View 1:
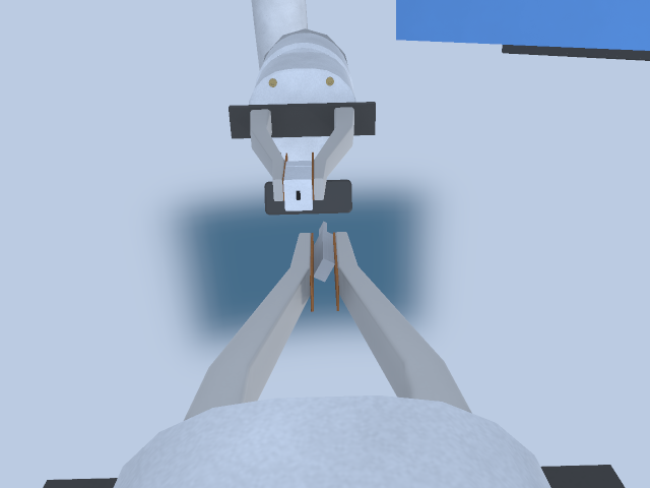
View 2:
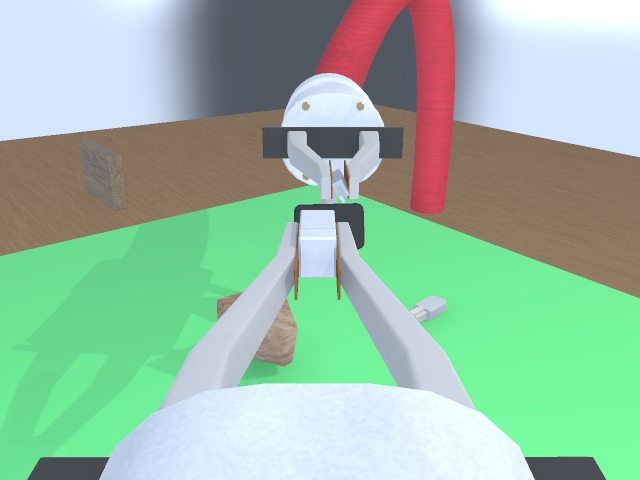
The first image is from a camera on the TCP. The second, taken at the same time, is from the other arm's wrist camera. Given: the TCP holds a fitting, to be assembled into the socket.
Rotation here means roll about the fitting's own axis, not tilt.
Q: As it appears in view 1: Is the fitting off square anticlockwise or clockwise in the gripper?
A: clockwise

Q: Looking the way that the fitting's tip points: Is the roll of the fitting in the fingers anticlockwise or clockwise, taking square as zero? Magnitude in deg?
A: clockwise, 28°

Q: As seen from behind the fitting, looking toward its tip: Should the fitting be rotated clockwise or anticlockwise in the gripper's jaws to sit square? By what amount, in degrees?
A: anticlockwise, 28°
